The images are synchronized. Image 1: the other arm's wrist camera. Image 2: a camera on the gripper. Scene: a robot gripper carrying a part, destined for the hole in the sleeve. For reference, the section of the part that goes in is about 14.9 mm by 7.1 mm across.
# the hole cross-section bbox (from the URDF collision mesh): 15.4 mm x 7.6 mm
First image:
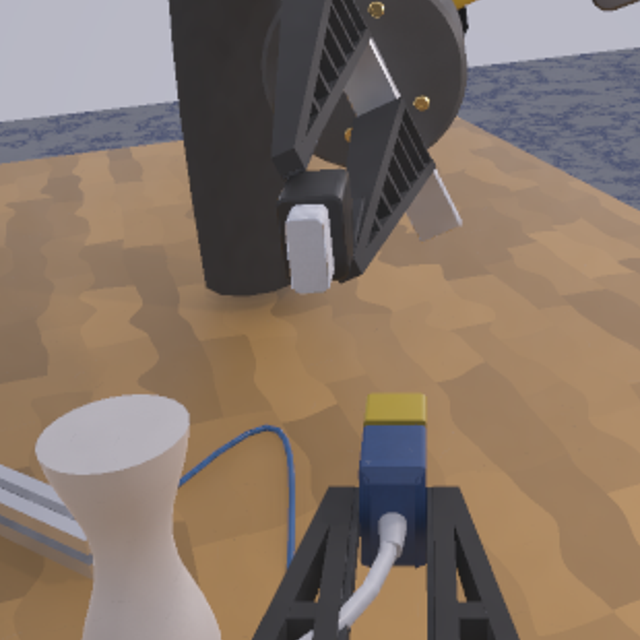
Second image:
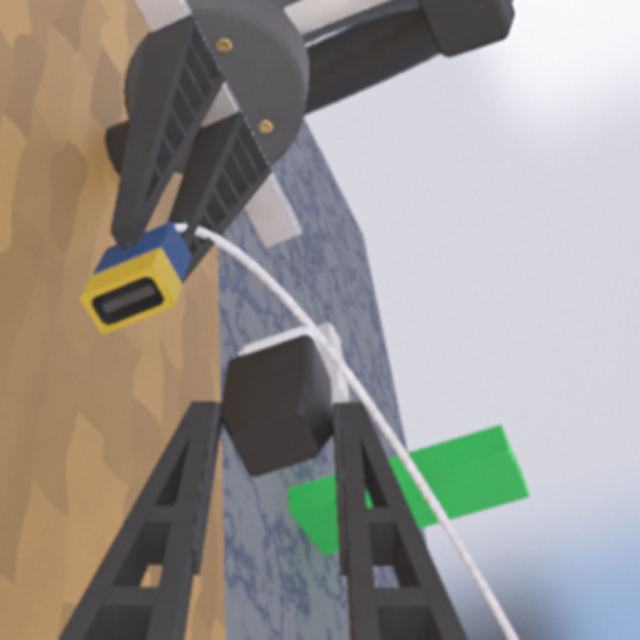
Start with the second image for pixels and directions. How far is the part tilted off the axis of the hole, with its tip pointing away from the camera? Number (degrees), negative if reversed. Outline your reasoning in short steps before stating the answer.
If it were straight, the part would be seen about 33° from end-on
It's seen about 32° from end-on
Its back end leans 33 - 32 = 1° toward the camera, so its tip points away from the camera
Answer: +1
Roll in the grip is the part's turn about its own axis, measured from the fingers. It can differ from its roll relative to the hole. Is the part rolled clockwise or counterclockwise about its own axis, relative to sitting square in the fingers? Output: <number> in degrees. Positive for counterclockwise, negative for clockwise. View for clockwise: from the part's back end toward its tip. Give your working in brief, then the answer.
Across its tip, its midline runs from [245, 361] to [315, 338]
Square in the fingers, that would run from [243, 350] to [318, 350]
So it's rolled about 21° counterclockwise
Answer: +21
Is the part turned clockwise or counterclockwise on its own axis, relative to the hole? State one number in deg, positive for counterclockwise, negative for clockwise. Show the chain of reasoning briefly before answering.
Across its tip, its midline runs from [245, 361] to [315, 338]
Matched to the hole, that would run from [246, 363] to [314, 336]
So it's rolled about 4° clockwise
Answer: -4
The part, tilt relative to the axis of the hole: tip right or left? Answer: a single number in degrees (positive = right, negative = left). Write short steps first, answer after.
Tip at [280, 350]
20 mm back along its center line: [277, 411]
If it were straight, that would be at [273, 414]
The difference has a component of 2.4 px right
At about 5.64 px/mm, that's 2.4 / 5.64 = 0.4 mm
Its back end leans asin(0.4 / 20) = 1° that way, so its tip points left
Answer: -1
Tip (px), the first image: [307, 257]
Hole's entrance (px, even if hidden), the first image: [396, 439]
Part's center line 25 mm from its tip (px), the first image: [322, 207]
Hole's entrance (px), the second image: [127, 301]
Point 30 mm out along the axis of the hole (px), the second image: [90, 386]
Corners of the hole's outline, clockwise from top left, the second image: [87, 299], [150, 273], [167, 302], [104, 328]
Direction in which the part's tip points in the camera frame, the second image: [0.00, -0.31, 0.95]
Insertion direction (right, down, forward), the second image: [0.03, -0.34, 0.94]
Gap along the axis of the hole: 13.7 mm
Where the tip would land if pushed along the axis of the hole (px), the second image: [284, 313]
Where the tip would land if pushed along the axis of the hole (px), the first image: [298, 287]
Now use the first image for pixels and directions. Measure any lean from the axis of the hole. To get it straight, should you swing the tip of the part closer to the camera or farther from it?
closer
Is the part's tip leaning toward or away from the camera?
It's leaning away from the camera.
